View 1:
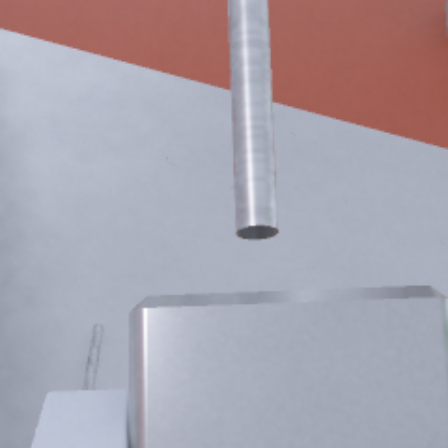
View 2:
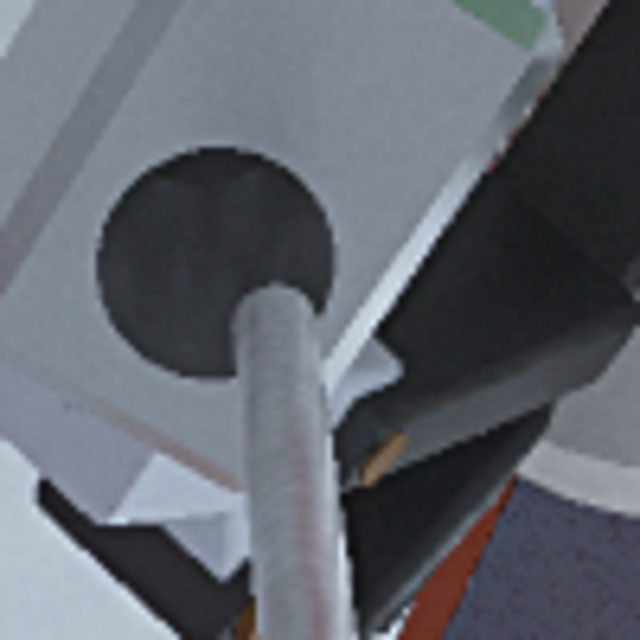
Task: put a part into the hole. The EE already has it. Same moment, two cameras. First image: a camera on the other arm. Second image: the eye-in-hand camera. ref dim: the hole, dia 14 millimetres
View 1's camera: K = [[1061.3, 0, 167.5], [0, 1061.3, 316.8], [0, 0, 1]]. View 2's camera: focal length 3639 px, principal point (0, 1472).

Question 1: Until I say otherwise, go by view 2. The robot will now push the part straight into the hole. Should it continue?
Yes. It's lined up and straight, so push it straight in.
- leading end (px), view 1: (257, 232)
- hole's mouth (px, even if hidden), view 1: (244, 314)
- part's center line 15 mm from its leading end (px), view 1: (252, 110)
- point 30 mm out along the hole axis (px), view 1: (236, 74)
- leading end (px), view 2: (274, 326)
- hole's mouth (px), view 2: (215, 266)
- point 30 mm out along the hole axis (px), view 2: (232, 499)
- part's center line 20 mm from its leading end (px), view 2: (291, 488)
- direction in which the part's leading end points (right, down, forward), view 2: [0.01, -0.66, 0.75]
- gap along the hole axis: 8.8 mm
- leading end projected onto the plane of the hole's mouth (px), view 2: (268, 263)
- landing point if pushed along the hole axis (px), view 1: (260, 308)

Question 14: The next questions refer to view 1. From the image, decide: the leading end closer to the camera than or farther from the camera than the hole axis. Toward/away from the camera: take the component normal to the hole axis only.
closer

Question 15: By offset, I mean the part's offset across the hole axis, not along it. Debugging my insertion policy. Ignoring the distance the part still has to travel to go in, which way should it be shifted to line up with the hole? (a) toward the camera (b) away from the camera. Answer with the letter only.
b
